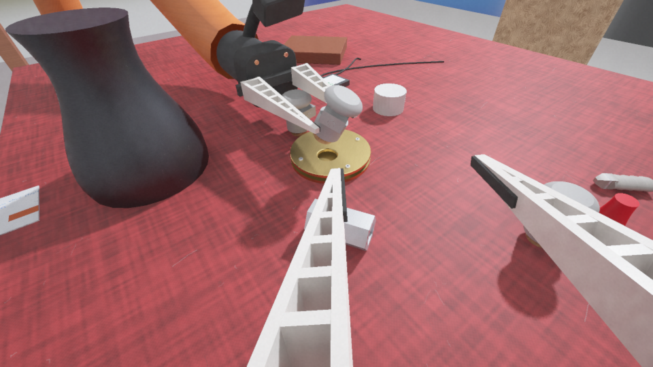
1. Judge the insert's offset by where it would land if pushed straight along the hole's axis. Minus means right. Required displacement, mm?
-4.0 mm
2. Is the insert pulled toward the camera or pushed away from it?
pulled
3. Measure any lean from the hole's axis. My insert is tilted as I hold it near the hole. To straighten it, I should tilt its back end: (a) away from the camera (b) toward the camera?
a
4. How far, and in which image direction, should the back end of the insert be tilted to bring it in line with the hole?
26° to the left
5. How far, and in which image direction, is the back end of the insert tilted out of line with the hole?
26° to the right
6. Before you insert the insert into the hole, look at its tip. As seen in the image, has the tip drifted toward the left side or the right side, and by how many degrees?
The left side, 26 degrees
